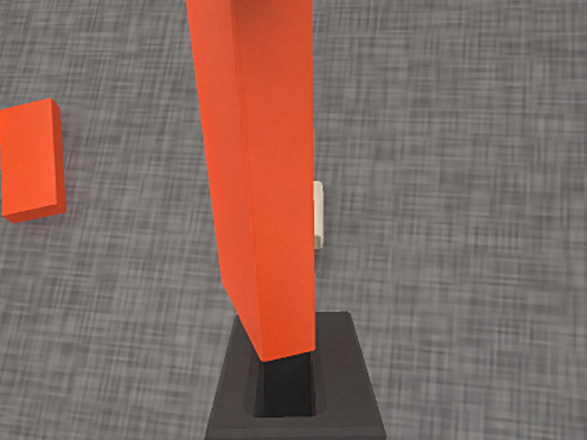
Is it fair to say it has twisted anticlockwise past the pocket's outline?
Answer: Yes
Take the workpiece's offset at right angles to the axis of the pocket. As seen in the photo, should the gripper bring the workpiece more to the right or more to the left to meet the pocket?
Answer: It should bring it more to the right.
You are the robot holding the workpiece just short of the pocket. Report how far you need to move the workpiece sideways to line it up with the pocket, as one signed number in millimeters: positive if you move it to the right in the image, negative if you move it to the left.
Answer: +4.8 mm
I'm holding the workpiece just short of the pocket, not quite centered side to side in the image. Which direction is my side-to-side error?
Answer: Leftward.
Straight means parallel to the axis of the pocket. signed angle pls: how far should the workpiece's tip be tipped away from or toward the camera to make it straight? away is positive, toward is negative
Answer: -8°
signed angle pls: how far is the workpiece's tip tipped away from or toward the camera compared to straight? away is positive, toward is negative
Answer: +8°
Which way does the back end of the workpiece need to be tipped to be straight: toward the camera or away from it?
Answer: The back end needs to be tipped away from the camera.
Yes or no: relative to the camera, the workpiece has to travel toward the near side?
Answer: Yes
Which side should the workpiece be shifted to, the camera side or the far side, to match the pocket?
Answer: The camera side, 1.4 mm.
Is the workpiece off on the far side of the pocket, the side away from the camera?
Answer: Yes
